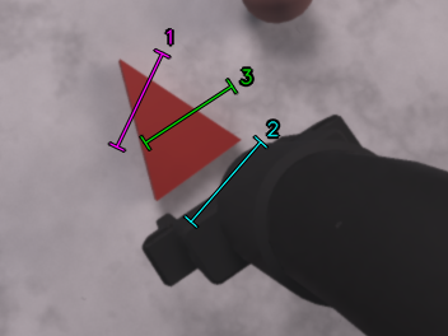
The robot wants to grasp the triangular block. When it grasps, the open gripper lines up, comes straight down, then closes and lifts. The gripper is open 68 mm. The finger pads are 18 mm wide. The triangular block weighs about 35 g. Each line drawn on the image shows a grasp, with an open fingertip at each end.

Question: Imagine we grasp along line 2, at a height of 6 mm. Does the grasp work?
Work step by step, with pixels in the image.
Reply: Open fingertips: (190, 221) and (260, 142)
Way in: clear.
Between the pads: nothing. They close 2 mm to the side of it.
Answer: No.
